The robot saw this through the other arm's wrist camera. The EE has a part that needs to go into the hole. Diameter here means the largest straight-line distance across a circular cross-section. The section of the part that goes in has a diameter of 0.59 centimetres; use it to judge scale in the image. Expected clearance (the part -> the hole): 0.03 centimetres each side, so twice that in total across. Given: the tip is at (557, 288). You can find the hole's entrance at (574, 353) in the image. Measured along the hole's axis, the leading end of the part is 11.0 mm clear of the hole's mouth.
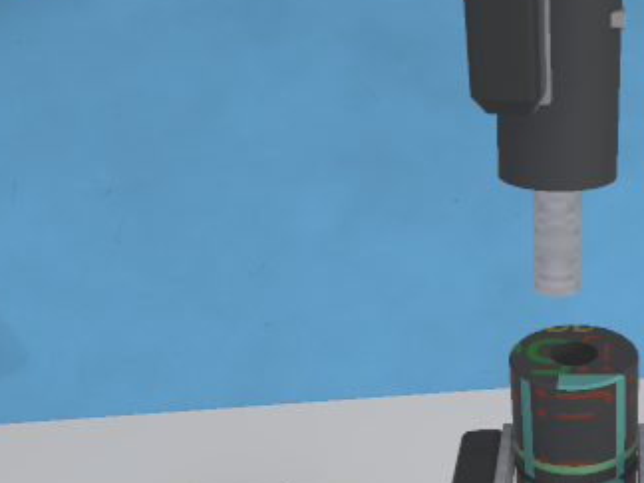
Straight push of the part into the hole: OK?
Not yet. Swing the part's tail end 4.1° toward the camera, pivoting on its tip. Move the part 1.9 mm right and 2.9 mm away from the camera. Then slide it straight in.
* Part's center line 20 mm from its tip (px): (557, 127)
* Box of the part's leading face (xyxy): [533, 279, 580, 297]
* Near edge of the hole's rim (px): (574, 365)
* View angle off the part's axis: 68.3°
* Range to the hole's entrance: 13.3 cm
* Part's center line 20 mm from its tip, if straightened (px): (552, 130)
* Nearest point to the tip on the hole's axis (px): (572, 278)
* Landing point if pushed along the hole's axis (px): (559, 365)
